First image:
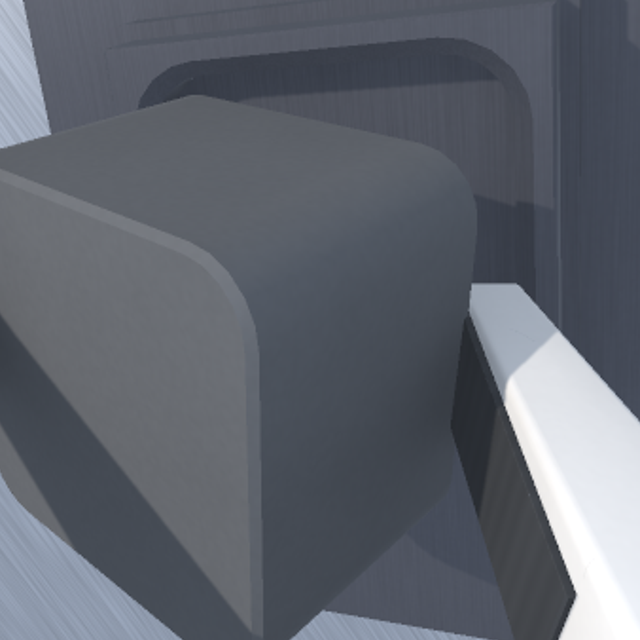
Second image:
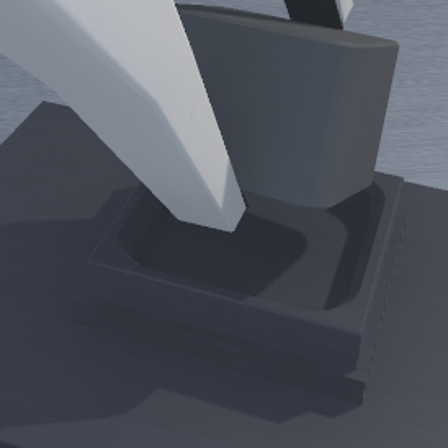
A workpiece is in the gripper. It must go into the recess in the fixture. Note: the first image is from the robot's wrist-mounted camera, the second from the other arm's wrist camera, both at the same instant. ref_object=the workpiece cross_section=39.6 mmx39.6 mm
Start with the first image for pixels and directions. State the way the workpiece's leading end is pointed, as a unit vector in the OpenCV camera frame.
[0.71, -0.33, 0.63]
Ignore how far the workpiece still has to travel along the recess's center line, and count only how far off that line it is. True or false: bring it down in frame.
False
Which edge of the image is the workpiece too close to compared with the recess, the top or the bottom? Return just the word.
bottom
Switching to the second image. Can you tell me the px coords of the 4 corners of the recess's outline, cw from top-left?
(189, 139), (380, 182), (341, 311), (116, 252)
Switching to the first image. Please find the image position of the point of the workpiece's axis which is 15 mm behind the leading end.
(203, 349)
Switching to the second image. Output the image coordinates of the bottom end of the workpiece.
(252, 171)
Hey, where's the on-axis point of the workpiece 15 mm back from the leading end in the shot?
(266, 95)
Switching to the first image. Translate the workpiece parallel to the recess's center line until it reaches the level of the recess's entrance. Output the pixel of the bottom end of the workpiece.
(327, 261)
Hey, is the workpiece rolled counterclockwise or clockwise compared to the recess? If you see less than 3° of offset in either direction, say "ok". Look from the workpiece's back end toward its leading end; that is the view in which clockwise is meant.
clockwise
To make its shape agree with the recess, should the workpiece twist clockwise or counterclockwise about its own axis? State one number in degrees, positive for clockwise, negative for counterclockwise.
-8
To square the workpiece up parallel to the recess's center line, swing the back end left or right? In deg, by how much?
23° right
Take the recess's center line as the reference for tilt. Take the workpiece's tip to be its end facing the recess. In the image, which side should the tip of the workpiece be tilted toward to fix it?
Left
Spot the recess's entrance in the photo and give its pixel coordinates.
(326, 248)
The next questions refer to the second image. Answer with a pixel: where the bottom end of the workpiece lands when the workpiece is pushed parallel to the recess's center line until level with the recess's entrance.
(248, 213)
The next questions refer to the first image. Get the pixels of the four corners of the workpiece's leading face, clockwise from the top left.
(173, 92), (480, 161), (444, 517), (189, 379)
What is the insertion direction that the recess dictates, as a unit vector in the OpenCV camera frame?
[0.38, -0.37, 0.85]
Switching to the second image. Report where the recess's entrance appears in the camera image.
(256, 215)
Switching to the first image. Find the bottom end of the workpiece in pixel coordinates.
(302, 295)
